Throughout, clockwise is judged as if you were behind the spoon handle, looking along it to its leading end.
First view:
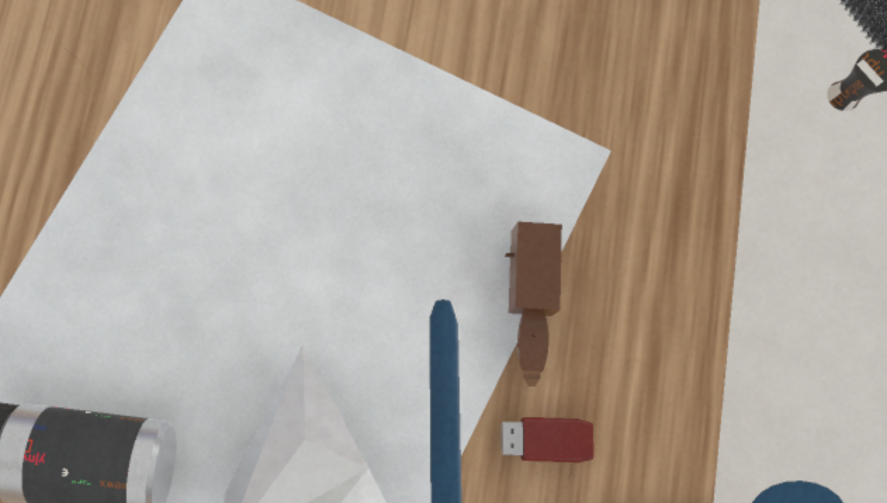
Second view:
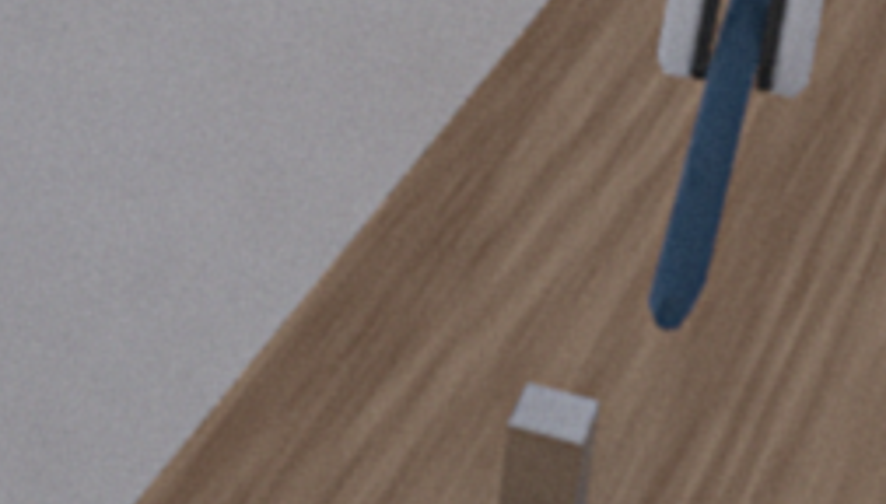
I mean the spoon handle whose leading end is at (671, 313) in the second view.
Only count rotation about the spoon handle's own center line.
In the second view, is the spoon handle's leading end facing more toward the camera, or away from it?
toward
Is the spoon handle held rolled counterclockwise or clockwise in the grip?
counterclockwise
